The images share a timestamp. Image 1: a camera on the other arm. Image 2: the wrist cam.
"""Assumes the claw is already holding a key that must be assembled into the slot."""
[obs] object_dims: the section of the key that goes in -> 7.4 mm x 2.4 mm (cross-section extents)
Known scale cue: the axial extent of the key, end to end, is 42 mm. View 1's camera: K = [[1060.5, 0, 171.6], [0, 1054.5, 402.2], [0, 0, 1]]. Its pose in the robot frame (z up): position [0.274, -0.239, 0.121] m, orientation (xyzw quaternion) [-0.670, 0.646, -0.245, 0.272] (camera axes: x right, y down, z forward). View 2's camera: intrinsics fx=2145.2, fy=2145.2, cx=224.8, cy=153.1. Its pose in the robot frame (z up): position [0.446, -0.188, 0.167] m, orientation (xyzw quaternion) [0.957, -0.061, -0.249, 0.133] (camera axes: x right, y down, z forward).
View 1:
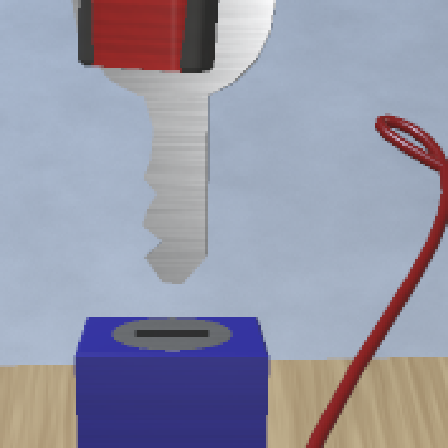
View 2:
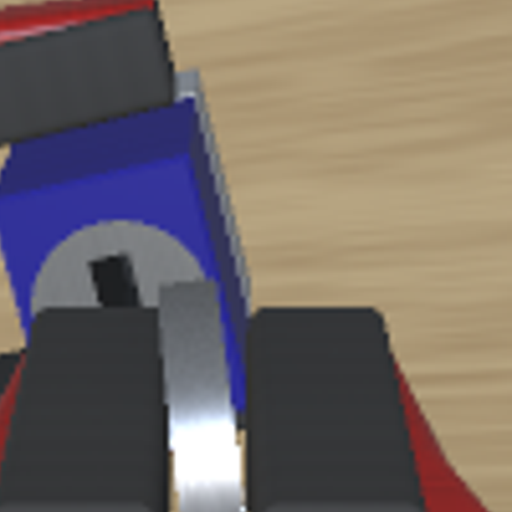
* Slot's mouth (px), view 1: (172,333)
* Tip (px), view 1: (174,281)
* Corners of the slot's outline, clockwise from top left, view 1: (136,329), (208,329), (209,337), (135,337)
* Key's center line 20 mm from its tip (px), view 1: (174,101)
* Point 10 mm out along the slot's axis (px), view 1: (172,244)
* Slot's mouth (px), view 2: (121,307)
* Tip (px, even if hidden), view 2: (197,311)
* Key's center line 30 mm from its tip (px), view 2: (209,461)
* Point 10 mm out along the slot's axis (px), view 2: (113,350)
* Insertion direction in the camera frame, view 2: [0.01, -0.23, 0.97]
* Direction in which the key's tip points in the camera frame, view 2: [-0.04, -0.22, 0.97]
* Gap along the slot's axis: 5 mm
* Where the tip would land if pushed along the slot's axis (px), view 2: (198,293)
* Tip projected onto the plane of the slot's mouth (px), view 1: (174,320)
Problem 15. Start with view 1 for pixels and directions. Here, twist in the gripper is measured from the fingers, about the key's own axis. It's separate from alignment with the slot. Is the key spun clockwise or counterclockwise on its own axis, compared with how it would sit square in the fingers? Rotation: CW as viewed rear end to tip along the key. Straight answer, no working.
Counterclockwise
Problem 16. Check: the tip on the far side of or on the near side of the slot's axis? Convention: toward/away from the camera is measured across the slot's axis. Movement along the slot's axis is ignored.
Far side
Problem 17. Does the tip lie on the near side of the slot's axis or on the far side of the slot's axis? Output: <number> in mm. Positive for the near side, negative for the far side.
-6
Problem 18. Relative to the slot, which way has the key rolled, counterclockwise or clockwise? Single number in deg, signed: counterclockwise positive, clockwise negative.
-7
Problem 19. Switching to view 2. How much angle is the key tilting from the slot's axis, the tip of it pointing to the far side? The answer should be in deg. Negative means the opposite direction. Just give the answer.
1
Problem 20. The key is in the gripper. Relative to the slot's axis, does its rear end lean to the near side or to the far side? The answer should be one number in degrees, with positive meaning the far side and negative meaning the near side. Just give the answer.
-1
